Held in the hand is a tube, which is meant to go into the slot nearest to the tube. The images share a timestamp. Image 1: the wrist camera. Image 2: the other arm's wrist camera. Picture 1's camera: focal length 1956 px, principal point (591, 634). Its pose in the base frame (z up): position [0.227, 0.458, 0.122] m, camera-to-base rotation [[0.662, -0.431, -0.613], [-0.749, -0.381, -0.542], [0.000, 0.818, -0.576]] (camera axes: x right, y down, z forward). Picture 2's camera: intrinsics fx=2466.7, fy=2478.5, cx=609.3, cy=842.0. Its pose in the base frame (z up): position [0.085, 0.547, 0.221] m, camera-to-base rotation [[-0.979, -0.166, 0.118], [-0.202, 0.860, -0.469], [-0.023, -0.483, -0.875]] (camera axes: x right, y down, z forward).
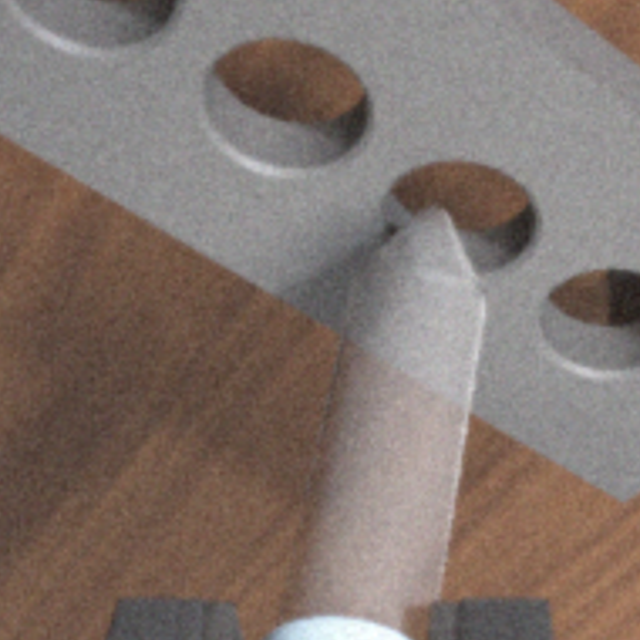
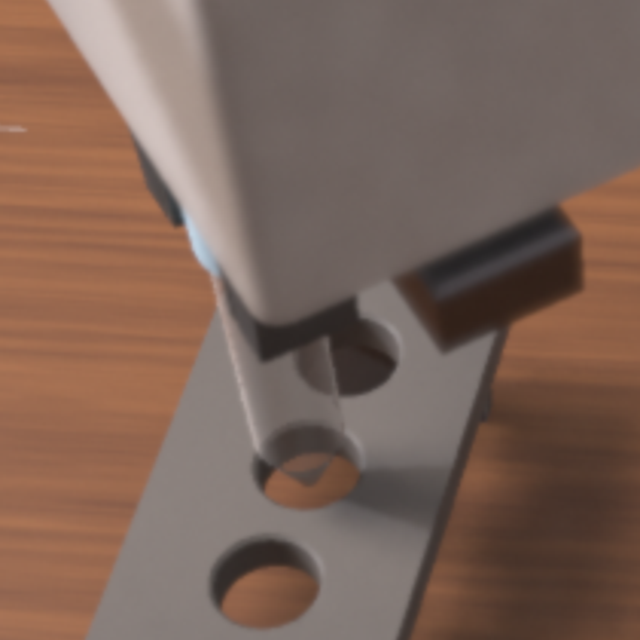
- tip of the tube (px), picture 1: (433, 218)
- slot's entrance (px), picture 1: (458, 224)
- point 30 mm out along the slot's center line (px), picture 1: (439, 570)
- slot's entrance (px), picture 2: (308, 464)
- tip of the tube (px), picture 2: (308, 477)
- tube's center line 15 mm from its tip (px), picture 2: (289, 391)
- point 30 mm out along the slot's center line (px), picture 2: (265, 259)
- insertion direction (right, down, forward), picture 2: [0.02, 0.48, 0.88]
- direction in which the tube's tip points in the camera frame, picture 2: [0.01, 0.41, 0.91]
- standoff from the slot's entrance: 0 mm
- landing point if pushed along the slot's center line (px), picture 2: (309, 478)
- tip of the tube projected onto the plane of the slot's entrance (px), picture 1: (433, 216)

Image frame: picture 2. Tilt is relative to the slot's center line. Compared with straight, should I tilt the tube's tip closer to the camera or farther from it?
Closer to the camera.

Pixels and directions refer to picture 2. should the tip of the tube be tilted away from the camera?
no

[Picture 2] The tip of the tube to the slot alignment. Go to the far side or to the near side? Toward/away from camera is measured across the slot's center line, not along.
far side

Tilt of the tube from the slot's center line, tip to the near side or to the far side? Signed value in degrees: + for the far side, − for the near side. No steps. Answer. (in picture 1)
1.3

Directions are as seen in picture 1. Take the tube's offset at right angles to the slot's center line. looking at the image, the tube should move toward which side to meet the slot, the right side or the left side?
the right side

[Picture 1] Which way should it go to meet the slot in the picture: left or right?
Right
